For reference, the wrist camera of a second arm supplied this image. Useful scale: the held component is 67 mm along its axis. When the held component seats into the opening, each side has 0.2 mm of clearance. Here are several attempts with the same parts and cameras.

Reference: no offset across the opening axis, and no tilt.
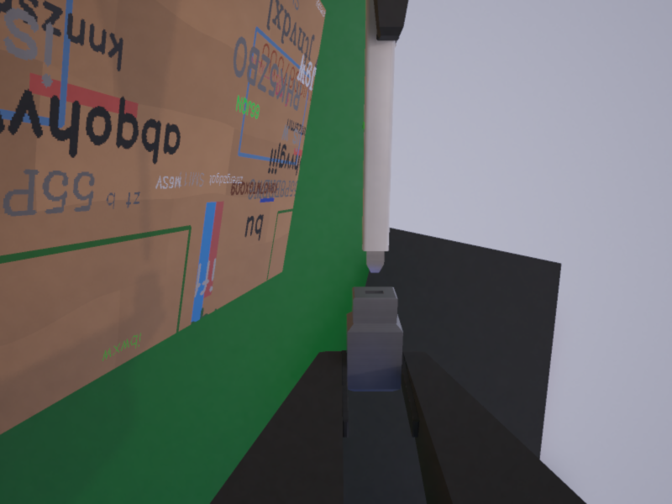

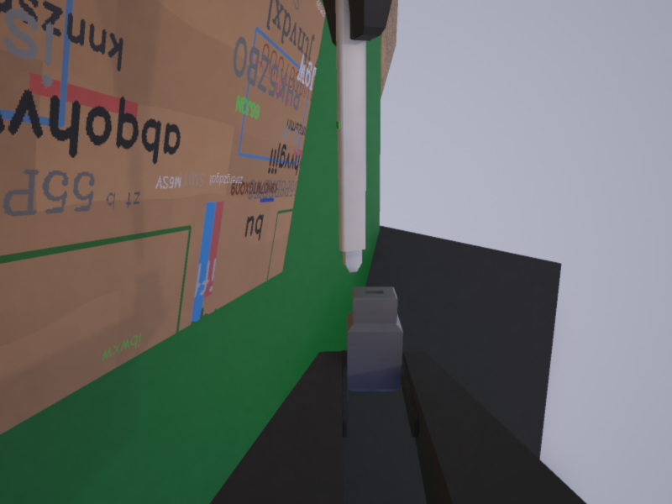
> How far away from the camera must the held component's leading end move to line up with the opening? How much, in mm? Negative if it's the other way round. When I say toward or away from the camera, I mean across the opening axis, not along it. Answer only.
0
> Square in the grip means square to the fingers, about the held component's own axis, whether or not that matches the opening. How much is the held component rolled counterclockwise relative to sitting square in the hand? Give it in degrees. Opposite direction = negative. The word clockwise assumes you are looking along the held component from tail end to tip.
0.0
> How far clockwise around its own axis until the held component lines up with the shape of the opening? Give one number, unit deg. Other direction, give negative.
21.7
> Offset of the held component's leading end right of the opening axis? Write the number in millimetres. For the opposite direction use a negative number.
-6
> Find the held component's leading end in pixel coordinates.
(352, 271)
